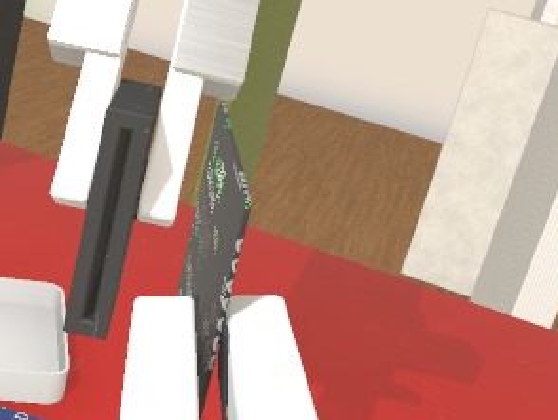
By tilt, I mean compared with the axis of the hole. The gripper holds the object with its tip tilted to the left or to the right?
The tip is tilted to the left.

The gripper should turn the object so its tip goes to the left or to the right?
So the tip goes to the right.

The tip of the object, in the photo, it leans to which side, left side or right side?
left

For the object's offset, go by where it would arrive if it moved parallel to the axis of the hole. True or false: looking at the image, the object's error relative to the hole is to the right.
True

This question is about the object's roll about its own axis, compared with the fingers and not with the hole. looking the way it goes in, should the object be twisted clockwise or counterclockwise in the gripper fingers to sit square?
counterclockwise

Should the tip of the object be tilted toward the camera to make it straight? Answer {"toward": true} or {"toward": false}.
{"toward": true}

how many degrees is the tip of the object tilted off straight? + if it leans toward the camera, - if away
-3°

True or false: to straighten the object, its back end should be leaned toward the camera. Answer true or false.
false

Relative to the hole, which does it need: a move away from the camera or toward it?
away

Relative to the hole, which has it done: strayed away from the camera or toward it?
toward

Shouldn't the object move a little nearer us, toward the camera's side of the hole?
No
